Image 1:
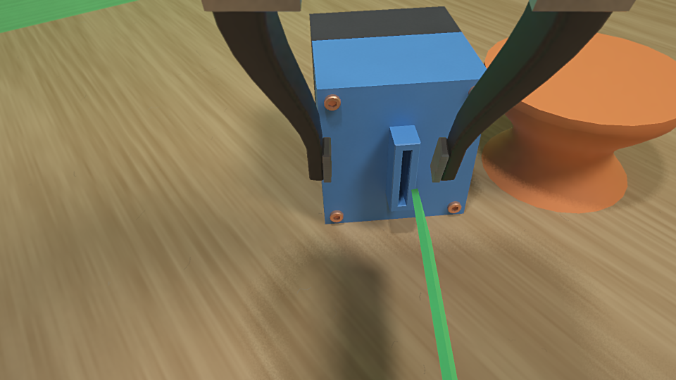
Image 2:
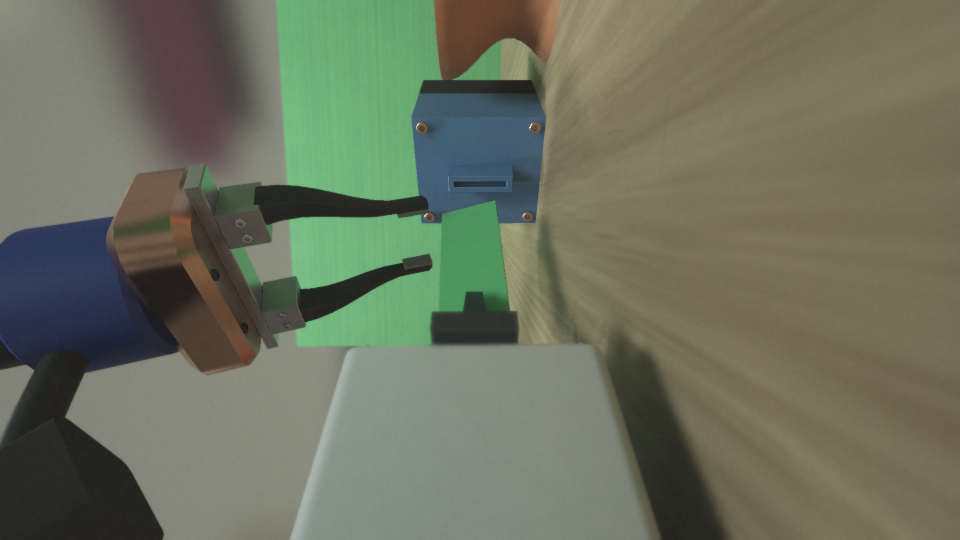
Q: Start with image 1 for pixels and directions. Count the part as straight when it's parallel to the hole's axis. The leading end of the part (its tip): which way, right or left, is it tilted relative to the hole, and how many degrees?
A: Right, 5°
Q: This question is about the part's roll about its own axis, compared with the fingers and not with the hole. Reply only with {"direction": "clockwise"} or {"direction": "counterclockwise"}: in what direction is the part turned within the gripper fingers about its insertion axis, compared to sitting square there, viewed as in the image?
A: {"direction": "counterclockwise"}
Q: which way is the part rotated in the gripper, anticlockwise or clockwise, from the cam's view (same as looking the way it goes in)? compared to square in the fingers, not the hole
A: anticlockwise
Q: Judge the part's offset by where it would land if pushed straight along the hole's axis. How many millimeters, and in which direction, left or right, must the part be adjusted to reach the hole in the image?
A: 2.2 mm, left
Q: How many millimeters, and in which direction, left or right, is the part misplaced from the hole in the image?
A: 2.2 mm, right
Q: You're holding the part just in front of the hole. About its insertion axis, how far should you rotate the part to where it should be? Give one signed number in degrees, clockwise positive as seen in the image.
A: +16°
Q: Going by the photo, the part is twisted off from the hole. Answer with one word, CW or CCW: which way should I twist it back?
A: CW
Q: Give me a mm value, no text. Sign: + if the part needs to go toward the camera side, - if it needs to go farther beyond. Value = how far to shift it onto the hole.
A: -5.9
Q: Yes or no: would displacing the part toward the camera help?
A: No
